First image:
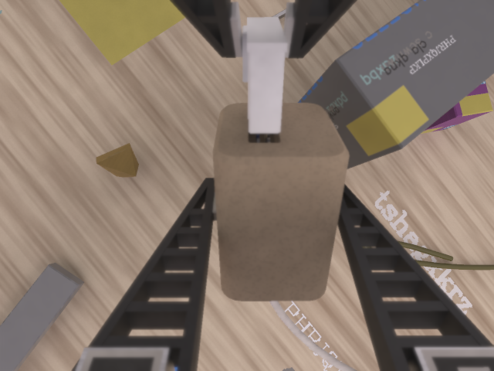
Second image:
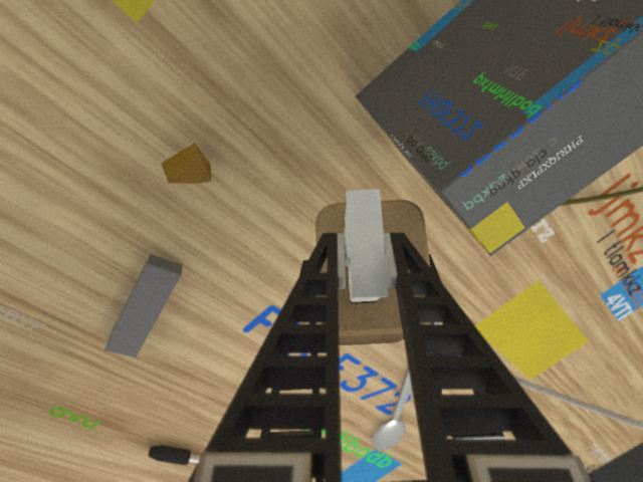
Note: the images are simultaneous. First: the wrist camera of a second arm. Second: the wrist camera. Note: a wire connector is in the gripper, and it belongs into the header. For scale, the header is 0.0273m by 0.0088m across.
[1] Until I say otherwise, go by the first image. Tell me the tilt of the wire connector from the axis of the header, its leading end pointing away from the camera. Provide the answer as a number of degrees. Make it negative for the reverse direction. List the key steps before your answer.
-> If it were straight, the wire connector would be seen about 70° from end-on
It's seen about 66° from end-on
Its rear end leans 70 - 66 = 4° closer to the camera, so its leading end points farther from the camera
Answer: 4
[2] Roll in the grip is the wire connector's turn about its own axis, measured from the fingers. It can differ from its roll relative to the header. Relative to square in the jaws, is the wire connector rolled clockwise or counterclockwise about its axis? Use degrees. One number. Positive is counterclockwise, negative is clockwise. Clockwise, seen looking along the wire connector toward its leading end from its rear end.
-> 3
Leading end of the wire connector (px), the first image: (262, 112)
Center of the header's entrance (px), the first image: (262, 123)
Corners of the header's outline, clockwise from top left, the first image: (248, 108), (274, 108), (281, 143), (248, 143)
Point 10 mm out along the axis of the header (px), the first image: (263, 90)
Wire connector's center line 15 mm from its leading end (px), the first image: (263, 60)
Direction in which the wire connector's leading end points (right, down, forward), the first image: [0.01, 0.80, 0.60]
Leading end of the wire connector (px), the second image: (360, 257)
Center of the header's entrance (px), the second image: (360, 260)
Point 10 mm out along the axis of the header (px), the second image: (362, 252)
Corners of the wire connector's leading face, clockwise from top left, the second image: (344, 216), (371, 215), (377, 300), (350, 302)
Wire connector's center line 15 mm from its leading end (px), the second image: (364, 248)
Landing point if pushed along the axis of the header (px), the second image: (360, 260)
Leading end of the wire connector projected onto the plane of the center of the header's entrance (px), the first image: (262, 123)
